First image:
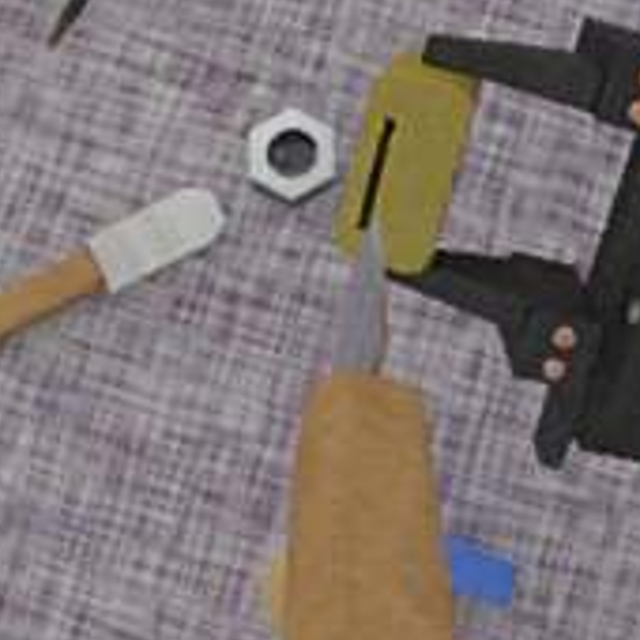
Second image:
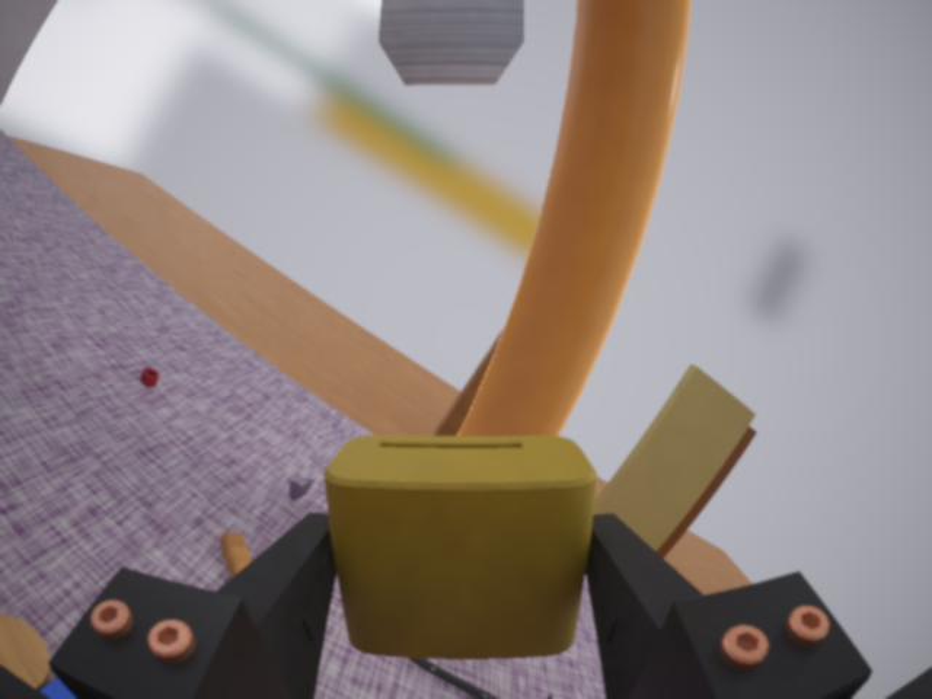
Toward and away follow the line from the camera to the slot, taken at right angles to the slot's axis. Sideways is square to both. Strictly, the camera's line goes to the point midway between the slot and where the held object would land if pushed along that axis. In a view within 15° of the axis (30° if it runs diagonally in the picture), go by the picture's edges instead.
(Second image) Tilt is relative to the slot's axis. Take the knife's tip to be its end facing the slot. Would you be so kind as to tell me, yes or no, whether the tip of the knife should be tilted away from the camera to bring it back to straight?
No
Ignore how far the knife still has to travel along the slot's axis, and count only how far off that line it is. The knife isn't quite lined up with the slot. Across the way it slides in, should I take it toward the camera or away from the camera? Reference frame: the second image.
away
